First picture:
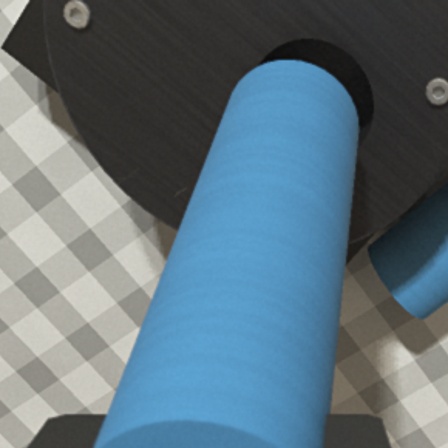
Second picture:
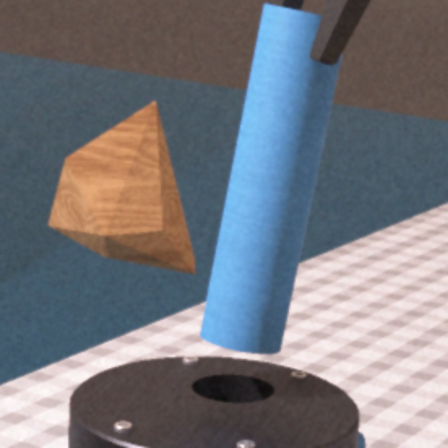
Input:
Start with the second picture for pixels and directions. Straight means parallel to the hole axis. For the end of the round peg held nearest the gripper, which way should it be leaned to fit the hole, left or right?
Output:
left
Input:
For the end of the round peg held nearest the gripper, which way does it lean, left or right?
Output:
right
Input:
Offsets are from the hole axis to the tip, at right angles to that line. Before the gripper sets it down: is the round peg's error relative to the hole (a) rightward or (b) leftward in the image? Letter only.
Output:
a
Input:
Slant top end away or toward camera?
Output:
toward
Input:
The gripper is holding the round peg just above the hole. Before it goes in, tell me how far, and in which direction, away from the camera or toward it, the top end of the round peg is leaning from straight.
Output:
5 degrees, away from the camera
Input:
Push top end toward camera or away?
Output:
toward
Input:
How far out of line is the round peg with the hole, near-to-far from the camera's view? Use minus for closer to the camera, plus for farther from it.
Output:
-1.4 mm
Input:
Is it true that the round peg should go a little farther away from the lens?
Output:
Yes
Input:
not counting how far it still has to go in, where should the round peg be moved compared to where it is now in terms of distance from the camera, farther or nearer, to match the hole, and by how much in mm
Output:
farther, 1.4 mm
